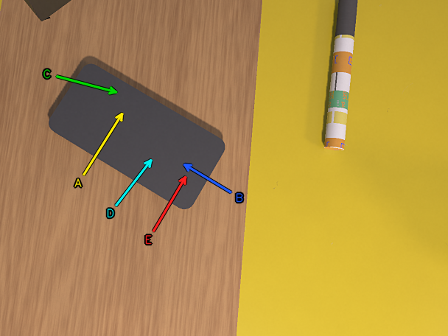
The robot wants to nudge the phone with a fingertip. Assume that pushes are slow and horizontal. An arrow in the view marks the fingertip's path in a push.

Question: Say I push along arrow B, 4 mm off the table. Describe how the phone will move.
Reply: It slides along with almost no turn.
